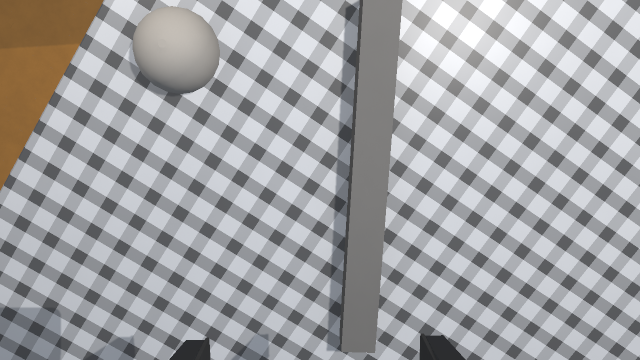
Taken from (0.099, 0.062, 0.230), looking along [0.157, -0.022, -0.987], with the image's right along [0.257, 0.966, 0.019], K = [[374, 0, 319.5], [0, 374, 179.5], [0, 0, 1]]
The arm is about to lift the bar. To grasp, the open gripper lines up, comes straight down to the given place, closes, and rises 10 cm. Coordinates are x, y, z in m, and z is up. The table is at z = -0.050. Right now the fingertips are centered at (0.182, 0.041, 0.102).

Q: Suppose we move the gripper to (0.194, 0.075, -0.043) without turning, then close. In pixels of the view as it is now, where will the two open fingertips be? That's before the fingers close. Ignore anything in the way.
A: (311, 239) and (413, 238)

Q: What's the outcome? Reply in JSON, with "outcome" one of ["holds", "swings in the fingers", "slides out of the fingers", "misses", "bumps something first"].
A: {"outcome": "holds"}

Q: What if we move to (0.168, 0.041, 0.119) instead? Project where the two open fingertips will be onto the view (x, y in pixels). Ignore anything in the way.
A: (184, 349) and (426, 344)

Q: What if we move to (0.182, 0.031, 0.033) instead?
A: (227, 283) and (368, 280)

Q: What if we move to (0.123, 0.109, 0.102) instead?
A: (350, 153) and (575, 151)

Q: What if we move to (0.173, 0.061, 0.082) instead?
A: (264, 294) and (449, 291)

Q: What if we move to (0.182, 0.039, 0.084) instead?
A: (217, 330) and (403, 327)

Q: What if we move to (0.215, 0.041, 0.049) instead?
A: (256, 347) and (404, 344)
